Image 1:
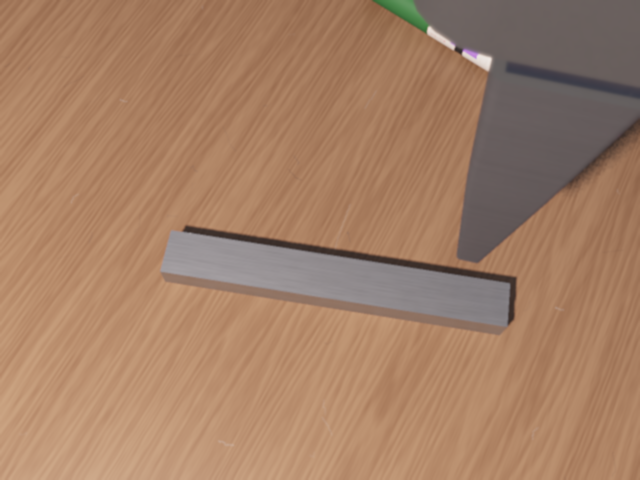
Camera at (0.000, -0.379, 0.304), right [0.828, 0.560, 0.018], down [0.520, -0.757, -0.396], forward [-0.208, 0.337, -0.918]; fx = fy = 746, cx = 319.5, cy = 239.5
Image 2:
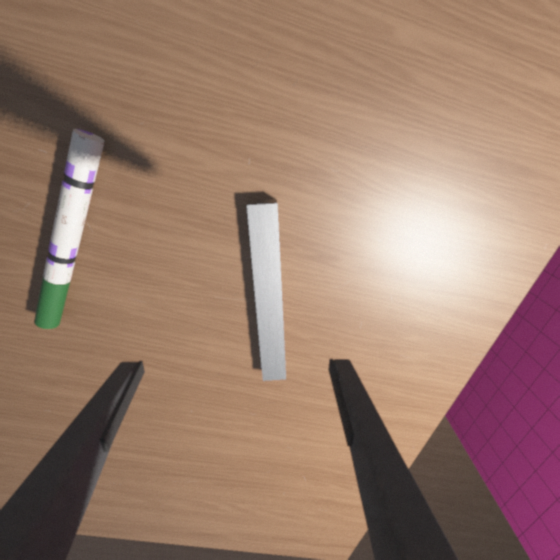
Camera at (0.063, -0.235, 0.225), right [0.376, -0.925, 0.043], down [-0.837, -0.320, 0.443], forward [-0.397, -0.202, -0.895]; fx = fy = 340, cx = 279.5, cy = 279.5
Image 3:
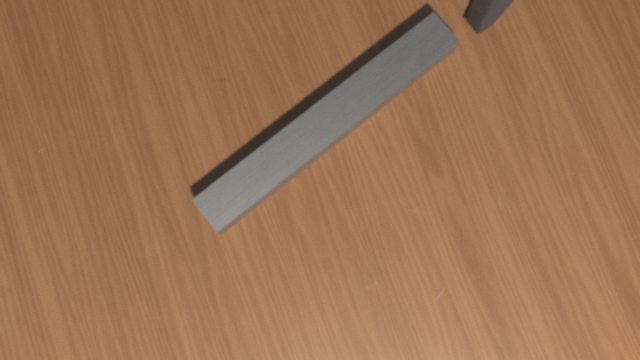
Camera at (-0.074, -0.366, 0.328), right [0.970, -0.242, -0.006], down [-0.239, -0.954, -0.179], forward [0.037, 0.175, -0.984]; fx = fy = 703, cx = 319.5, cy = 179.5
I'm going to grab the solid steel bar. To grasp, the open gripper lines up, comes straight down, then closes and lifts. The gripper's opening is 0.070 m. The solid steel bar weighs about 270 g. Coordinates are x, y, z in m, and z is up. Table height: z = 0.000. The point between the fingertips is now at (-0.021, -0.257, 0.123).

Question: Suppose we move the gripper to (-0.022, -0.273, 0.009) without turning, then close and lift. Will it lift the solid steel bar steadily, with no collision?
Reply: Yes.

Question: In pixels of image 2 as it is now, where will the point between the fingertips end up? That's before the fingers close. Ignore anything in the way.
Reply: (271, 261)

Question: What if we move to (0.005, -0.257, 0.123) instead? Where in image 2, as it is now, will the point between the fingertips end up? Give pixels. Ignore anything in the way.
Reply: (261, 309)

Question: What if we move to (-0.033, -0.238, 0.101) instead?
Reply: (191, 338)
